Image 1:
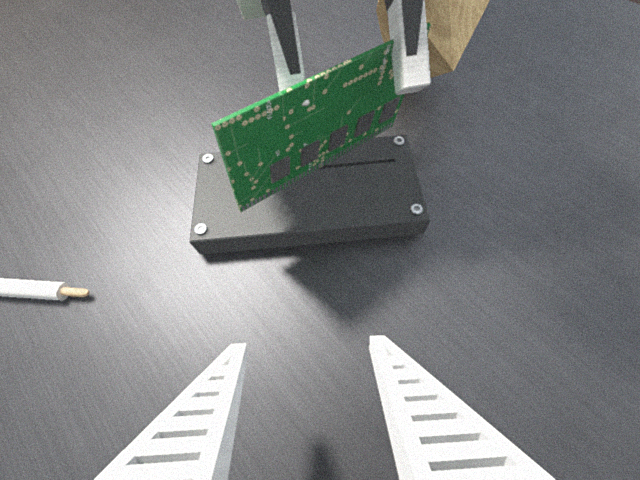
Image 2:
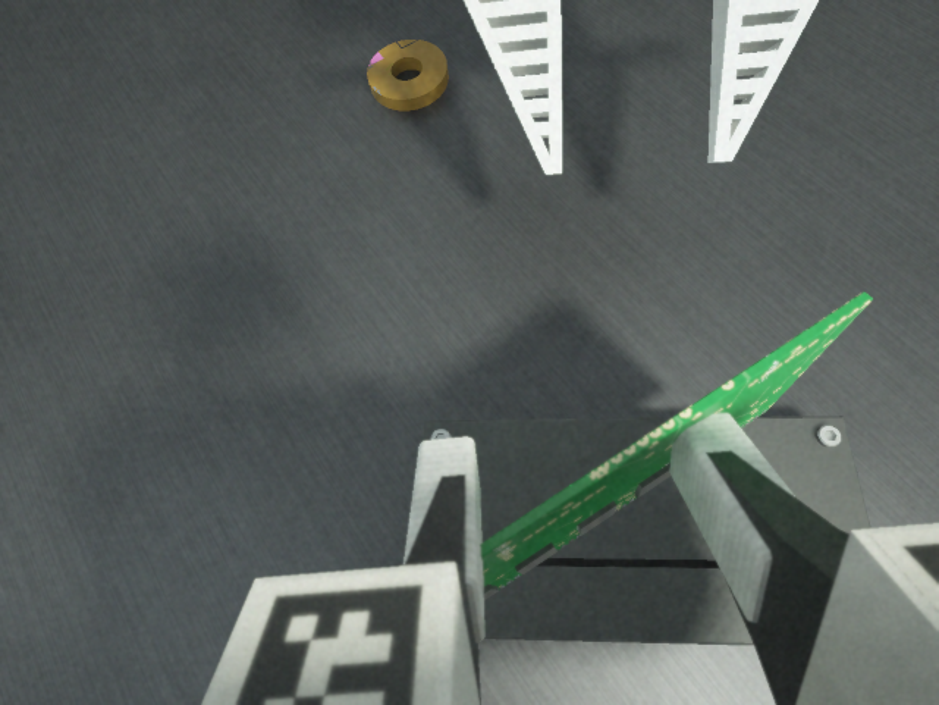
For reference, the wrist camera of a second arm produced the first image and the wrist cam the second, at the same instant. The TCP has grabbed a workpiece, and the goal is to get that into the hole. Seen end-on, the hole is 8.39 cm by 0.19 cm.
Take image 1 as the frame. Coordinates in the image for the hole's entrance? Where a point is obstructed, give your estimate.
[312, 167]
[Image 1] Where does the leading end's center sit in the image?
[321, 165]
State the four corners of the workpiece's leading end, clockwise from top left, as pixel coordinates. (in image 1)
[243, 207], [386, 126], [389, 128], [245, 210]
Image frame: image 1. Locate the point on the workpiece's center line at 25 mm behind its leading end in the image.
[326, 125]
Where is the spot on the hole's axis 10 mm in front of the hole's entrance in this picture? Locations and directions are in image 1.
[311, 154]
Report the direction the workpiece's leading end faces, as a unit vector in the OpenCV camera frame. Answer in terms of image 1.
[-0.07, 0.39, 0.92]
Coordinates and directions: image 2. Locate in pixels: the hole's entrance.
[624, 563]
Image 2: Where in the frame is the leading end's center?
[612, 509]
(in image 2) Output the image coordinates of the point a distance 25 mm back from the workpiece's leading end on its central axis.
[619, 487]
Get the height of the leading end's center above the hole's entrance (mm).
14.8
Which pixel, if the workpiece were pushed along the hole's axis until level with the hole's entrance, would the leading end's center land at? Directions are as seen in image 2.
[602, 513]
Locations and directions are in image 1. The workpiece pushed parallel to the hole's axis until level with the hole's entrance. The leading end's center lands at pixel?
[322, 185]
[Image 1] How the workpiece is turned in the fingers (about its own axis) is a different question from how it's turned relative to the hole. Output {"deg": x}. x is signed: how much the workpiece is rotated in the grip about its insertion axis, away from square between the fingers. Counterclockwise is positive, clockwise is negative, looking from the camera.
{"deg": 26}
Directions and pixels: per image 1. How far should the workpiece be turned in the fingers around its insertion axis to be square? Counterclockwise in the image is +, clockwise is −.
-26°
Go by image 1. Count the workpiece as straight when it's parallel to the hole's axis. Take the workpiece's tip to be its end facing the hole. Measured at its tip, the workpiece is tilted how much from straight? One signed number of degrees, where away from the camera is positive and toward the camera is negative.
+5°
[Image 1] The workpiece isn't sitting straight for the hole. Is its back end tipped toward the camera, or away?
Toward
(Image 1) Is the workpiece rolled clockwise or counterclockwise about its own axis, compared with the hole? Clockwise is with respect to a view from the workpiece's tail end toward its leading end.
Counterclockwise
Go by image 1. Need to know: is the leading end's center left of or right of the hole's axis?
Right
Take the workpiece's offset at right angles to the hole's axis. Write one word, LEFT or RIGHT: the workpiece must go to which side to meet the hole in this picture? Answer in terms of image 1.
LEFT
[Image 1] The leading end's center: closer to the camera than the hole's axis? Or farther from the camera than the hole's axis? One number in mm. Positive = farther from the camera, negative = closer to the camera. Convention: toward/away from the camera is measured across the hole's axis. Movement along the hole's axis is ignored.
-11.4
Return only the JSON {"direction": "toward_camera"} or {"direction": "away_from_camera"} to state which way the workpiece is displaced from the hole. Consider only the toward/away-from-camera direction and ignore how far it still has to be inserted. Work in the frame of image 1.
{"direction": "toward_camera"}
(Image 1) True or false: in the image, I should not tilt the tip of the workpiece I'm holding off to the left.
True
